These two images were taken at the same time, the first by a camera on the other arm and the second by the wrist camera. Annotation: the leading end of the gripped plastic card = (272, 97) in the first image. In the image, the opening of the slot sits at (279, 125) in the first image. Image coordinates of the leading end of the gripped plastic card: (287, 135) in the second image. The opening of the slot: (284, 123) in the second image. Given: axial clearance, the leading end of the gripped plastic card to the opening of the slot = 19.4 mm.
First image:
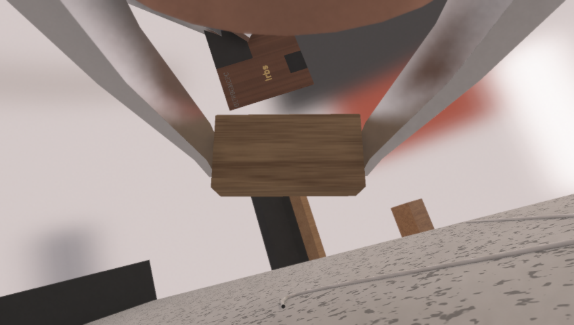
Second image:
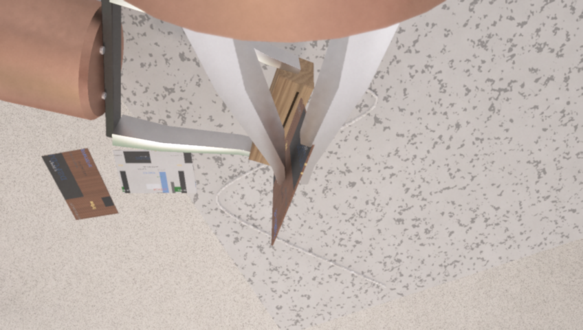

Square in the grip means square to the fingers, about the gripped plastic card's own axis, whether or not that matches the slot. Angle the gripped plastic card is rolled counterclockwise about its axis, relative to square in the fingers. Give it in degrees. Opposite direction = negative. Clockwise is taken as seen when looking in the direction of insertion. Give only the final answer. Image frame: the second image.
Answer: -21

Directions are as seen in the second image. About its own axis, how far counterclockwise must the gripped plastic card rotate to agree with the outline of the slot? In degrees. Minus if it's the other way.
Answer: 0

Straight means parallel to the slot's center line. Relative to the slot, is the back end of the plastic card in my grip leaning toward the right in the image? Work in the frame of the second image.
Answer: Yes

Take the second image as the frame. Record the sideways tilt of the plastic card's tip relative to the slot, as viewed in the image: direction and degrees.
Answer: Left, 3°

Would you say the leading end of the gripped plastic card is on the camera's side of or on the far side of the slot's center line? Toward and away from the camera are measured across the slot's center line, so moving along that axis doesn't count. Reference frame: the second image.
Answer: Camera's side

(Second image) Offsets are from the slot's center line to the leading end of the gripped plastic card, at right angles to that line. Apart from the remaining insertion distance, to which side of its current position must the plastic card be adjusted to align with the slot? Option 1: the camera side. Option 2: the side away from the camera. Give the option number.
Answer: 2

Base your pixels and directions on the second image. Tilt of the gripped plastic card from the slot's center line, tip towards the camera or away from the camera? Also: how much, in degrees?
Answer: 19° away

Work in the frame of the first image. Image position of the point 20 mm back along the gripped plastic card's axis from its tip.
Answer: (262, 69)

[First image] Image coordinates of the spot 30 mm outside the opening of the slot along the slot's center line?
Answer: (279, 80)

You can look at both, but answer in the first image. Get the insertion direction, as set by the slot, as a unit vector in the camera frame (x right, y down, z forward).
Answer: [0.00, 0.96, -0.29]

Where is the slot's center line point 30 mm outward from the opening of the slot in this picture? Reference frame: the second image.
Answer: (281, 149)

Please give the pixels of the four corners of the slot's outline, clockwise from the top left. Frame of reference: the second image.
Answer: (296, 92), (299, 93), (274, 151), (272, 150)

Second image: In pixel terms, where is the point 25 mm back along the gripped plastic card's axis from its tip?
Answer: (288, 148)

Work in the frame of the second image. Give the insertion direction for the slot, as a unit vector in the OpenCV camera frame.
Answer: [0.05, -0.67, 0.74]

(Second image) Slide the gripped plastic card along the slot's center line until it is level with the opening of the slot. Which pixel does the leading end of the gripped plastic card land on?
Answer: (288, 119)

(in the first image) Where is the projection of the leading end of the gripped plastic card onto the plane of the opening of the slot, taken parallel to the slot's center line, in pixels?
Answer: (272, 126)
